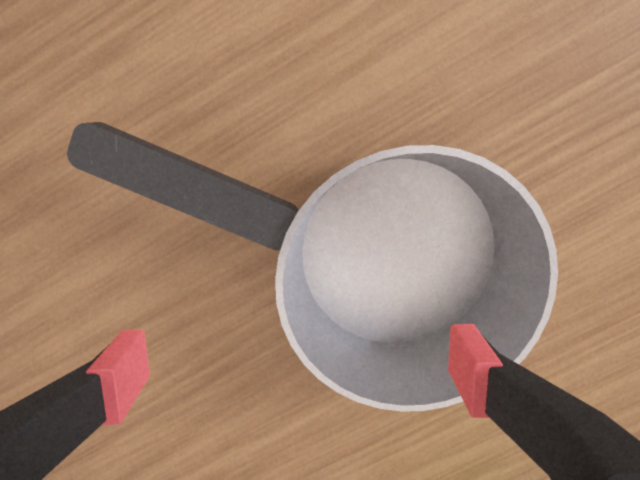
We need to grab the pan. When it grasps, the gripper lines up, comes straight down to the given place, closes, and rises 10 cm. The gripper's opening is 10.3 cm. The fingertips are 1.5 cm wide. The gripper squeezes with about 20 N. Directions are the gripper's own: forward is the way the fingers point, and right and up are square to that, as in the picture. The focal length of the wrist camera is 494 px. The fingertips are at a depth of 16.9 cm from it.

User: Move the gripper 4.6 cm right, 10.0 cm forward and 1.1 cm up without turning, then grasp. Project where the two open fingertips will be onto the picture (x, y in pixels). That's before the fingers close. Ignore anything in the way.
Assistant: [293, 243] and [486, 239]

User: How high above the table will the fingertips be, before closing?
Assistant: 3.1 cm

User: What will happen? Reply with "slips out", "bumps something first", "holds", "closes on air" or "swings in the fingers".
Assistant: bumps something first
